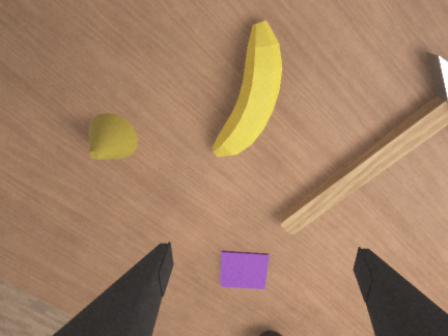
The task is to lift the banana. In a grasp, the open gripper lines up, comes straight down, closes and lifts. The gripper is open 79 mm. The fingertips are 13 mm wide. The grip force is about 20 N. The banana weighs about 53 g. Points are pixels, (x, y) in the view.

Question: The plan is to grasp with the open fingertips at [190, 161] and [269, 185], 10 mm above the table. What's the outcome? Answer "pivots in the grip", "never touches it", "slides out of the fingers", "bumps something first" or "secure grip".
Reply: never touches it
